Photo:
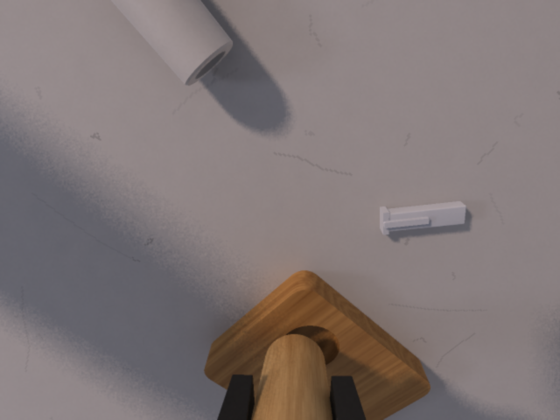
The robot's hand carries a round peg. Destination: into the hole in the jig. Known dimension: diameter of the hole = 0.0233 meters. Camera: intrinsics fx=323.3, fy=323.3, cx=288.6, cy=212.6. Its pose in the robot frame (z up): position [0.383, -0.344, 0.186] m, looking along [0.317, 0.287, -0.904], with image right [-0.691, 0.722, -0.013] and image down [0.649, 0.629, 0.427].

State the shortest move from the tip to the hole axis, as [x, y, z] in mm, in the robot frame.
[-5.0, 3.4, 0.0]
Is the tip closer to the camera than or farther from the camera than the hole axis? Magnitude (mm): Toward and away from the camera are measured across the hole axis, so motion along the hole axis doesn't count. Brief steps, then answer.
Tip at (294, 363), hole at (309, 347)
Gap along the axis ≈ 6.3 mm
Pushed straight in, it lands at (294, 350)
Its miss has a component of 1.9 px farther from the camera
Scale that way ≈ 1.84 px/mm
Offset = 1.9 / 1.84 = 1.0 mm
Answer: farther, 1.0 mm
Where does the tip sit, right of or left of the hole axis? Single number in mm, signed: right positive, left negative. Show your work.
Tip at (294, 363), hole at (309, 347)
Gap along the axis ≈ 6.3 mm
Pushed straight in, it lands at (294, 350)
Its miss has a component of 15.3 px left
Scale that way ≈ 2.54 px/mm
Offset = 15.3 / 2.54 = 6.0 mm
Answer: -6.0
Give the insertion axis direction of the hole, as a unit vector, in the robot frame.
[0.00, 0.00, -1.00]
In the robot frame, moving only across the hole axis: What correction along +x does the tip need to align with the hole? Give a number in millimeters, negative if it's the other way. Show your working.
Move right ≈ 6.0 mm, along [-0.72, 0.70, 0.00]
Move farther from the camera ≈ -1.0 mm, along [0.70, 0.72, 0.00]
x: 6.0 × -0.72 + -1.0 × 0.7 = -5.0 mm
Answer: -5.0
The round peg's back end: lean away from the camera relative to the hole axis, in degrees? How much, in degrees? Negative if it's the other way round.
-21
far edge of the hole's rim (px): (310, 368)
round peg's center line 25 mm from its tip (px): (292, 407)
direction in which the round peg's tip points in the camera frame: [0.04, -0.07, 1.00]
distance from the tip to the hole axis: 6.1 mm
